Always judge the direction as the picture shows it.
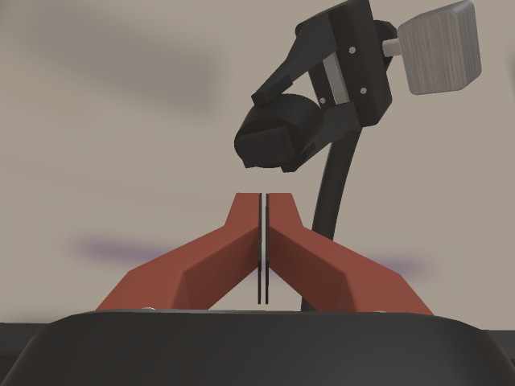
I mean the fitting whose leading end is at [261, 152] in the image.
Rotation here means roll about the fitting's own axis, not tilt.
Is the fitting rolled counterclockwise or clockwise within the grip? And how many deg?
clockwise, 3°
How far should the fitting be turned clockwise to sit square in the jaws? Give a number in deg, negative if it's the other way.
-3
